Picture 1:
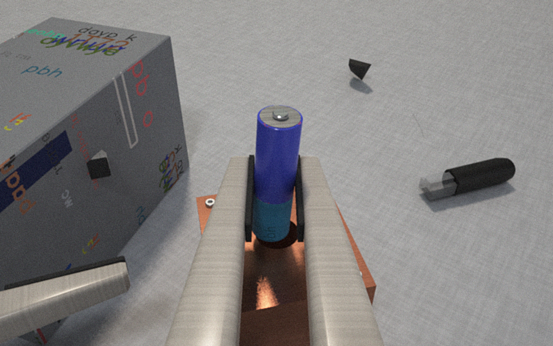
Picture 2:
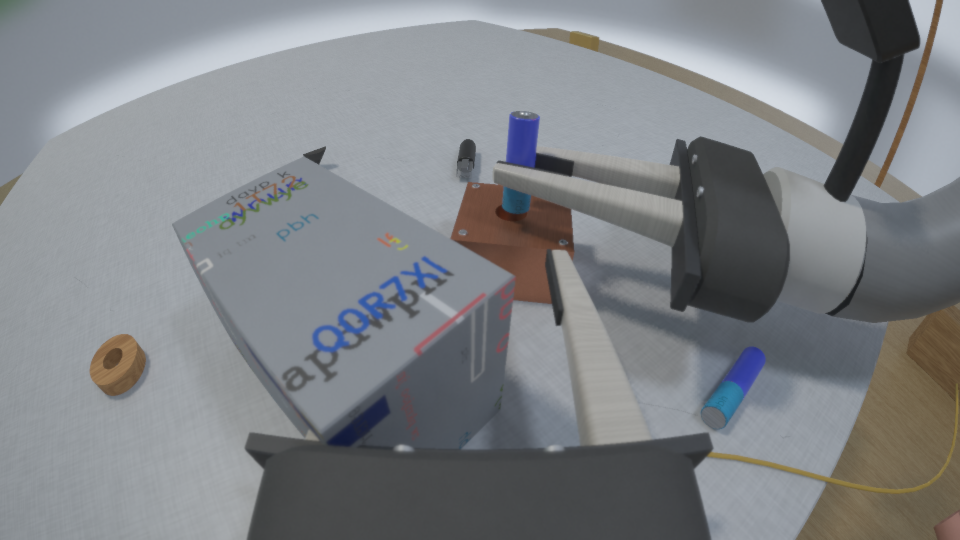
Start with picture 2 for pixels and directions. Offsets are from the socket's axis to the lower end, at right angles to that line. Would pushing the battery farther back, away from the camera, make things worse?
No
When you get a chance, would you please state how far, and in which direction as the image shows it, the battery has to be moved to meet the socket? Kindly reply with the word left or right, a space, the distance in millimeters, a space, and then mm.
left 2 mm
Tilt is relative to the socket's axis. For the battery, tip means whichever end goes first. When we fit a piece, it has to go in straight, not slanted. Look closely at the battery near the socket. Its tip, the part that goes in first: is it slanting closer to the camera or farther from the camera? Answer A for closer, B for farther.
A
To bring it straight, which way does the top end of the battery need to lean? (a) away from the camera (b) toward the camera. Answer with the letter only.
b
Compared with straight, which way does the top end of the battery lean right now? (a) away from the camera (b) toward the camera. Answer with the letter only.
a
